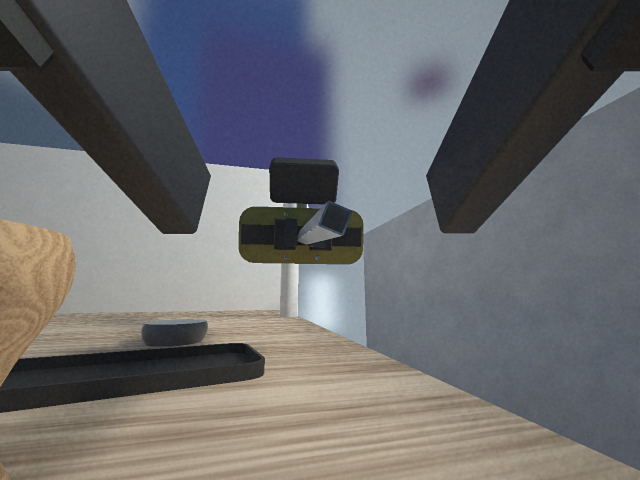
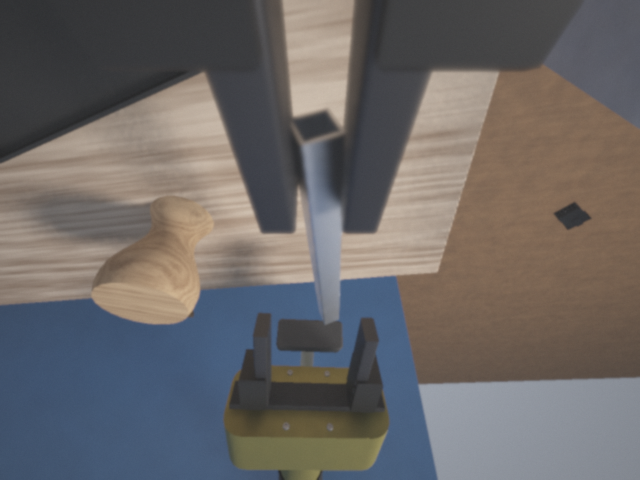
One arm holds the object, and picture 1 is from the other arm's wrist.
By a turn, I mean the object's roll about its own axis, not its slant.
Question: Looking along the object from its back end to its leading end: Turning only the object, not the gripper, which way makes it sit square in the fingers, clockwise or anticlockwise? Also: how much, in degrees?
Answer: clockwise, 21°

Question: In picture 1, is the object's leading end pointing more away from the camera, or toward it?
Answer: toward
